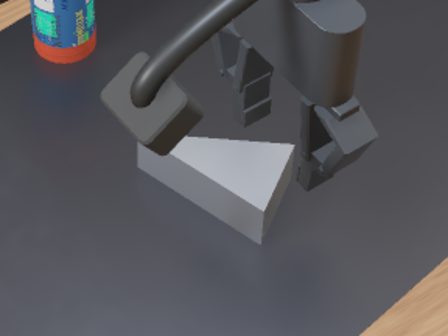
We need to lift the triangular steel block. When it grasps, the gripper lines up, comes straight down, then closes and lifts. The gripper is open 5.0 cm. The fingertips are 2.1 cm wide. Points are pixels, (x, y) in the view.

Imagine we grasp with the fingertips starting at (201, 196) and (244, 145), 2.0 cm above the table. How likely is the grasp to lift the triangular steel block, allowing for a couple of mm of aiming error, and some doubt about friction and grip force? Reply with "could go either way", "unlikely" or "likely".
likely
